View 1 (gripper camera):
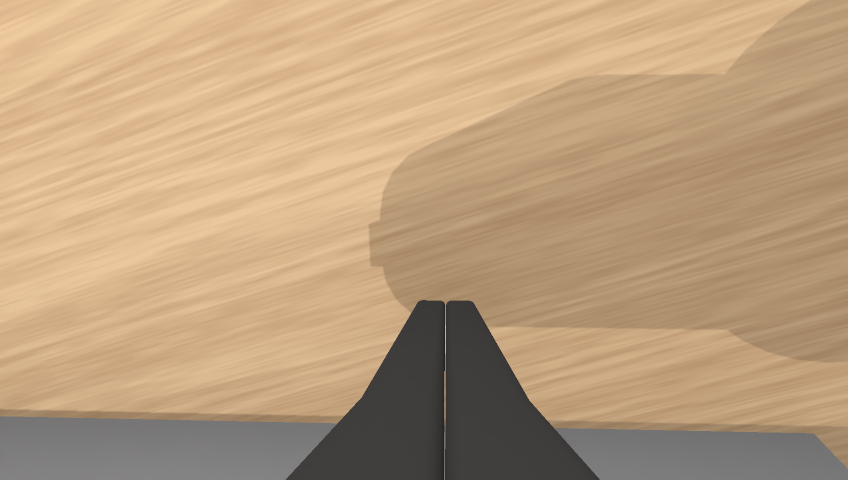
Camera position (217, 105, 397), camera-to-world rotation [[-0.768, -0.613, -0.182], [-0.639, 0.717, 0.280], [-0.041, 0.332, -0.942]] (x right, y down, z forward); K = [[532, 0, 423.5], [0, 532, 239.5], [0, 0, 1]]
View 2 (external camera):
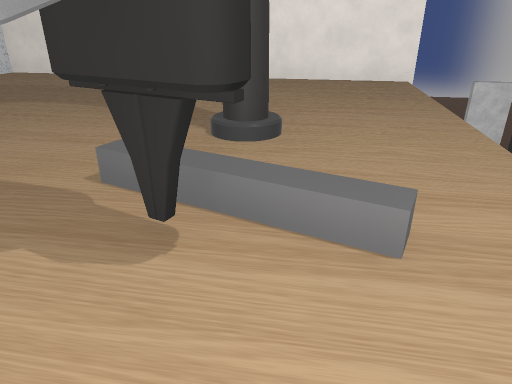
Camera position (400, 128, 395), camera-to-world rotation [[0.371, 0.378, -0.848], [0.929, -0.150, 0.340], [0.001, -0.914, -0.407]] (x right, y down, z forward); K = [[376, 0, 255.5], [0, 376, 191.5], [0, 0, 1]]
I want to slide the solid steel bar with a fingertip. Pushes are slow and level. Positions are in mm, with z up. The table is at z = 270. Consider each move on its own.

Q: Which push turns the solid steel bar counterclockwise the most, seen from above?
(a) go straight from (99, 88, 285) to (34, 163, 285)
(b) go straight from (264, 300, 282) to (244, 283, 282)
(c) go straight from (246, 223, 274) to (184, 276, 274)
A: (c)

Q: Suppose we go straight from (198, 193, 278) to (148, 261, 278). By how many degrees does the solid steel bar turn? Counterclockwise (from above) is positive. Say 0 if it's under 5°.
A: 29

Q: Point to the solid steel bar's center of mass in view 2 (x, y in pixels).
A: (233, 185)
